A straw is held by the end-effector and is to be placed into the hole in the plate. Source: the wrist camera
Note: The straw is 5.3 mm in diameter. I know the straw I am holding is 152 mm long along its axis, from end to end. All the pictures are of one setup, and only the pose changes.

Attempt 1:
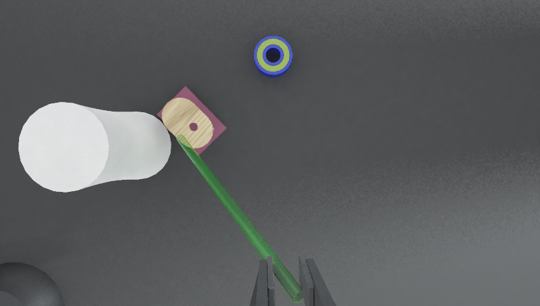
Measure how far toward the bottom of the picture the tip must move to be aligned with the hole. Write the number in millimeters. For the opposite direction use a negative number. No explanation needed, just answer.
-7.0
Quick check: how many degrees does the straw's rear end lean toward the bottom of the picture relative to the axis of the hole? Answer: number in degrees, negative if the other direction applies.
18
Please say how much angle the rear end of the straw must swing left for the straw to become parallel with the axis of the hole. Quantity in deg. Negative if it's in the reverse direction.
23
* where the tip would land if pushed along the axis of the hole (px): [181, 137]

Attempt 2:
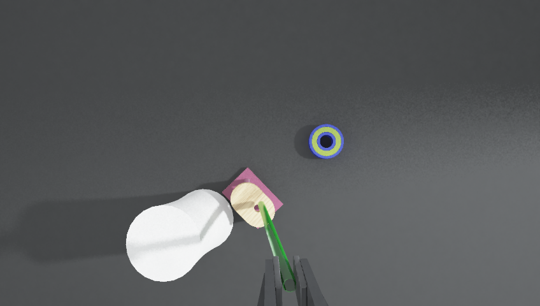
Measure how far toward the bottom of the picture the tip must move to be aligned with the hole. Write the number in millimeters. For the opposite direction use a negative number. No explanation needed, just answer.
4.6
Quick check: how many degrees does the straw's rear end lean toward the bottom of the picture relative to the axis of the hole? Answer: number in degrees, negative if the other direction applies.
0
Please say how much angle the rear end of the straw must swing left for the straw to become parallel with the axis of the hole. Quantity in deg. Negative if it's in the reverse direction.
3
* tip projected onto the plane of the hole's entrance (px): [261, 202]

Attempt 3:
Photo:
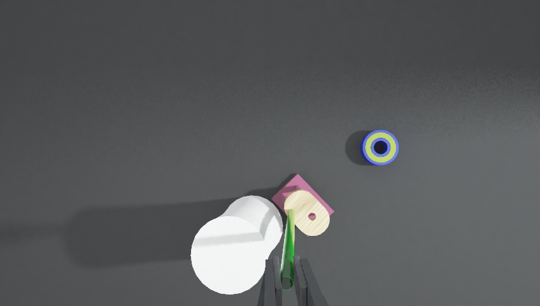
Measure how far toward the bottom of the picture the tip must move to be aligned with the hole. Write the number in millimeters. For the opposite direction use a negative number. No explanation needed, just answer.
3.4
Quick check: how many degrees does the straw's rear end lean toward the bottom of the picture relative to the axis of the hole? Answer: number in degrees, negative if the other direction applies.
-3
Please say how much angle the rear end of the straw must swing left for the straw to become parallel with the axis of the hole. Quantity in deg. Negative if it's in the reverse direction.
-5
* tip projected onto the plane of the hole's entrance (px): [291, 212]
